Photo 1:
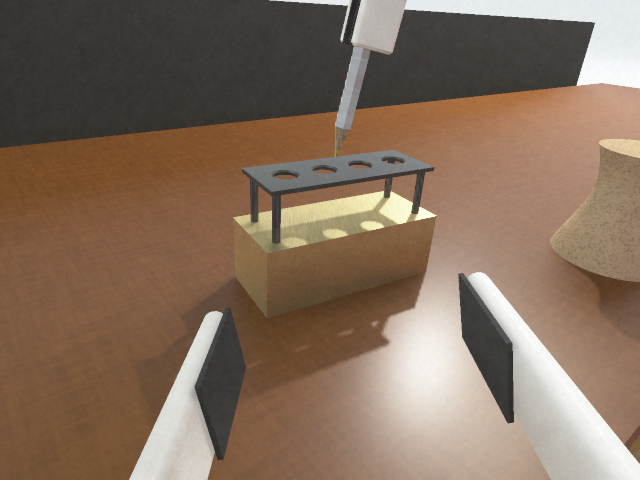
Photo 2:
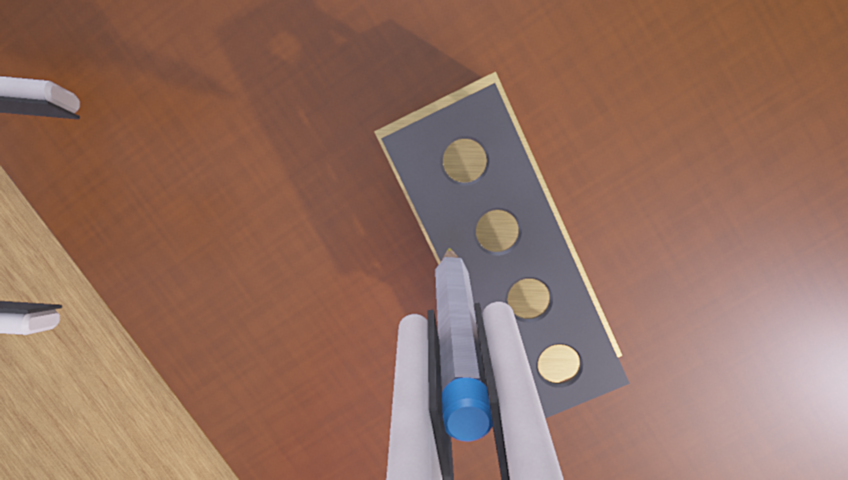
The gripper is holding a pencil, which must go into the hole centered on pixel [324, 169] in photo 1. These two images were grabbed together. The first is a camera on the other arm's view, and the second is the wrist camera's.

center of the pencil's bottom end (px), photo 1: [335, 156]
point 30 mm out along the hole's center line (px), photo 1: [327, 119]
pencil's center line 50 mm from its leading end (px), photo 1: [358, 64]
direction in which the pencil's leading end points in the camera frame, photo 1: [-0.23, 0.89, 0.39]
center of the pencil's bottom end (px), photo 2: [449, 249]
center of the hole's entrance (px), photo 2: [497, 231]
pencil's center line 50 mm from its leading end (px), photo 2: [457, 324]
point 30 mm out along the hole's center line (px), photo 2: [504, 248]
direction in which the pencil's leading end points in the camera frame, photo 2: [0.00, -0.35, 0.94]
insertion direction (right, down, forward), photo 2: [0.05, -0.18, 0.98]
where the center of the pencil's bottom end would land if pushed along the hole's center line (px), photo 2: [449, 242]
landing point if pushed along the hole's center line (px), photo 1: [333, 178]
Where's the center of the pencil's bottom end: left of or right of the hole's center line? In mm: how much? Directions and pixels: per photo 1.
right, 5.8 mm
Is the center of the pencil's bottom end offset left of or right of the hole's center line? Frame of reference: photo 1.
right
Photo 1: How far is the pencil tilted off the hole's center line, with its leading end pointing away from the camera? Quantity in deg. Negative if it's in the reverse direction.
-4.0
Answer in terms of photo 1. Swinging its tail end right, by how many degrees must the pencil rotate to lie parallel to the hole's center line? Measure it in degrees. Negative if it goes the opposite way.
-10.0
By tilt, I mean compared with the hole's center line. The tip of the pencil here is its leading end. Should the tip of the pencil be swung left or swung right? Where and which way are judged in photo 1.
It should be swung right.
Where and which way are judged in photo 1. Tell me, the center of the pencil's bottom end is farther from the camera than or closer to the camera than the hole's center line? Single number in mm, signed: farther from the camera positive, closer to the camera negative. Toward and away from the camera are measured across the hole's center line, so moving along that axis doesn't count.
-15.8
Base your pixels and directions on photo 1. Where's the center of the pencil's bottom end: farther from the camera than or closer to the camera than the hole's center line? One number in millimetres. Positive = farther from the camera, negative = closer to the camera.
-15.8
